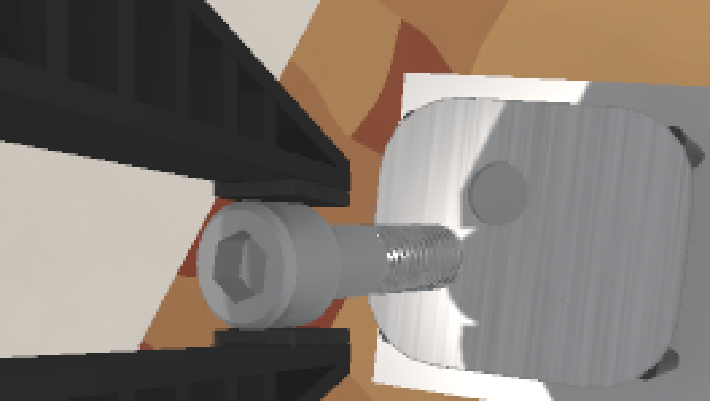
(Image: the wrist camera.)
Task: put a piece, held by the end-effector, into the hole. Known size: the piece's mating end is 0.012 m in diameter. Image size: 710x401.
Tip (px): (438, 256)
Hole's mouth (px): (498, 194)
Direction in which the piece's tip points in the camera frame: [0.52, -0.07, 0.85]
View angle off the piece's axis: 31°
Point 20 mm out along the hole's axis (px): (464, 184)
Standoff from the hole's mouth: 21.3 mm
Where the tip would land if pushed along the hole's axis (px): (475, 260)
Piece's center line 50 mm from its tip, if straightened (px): (311, 245)
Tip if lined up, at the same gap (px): (462, 184)
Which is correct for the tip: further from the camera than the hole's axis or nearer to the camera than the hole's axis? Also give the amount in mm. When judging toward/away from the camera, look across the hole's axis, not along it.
Further, 2.1 mm
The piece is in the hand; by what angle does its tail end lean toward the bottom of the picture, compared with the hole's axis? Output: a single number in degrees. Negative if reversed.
5
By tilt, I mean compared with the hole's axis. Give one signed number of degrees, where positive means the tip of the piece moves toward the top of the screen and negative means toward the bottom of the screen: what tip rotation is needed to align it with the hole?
-5
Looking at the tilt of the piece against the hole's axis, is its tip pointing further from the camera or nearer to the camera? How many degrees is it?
Nearer, 10°
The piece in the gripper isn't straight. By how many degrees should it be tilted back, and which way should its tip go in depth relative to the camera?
10°, tip away from the camera
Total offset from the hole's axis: 13.9 mm
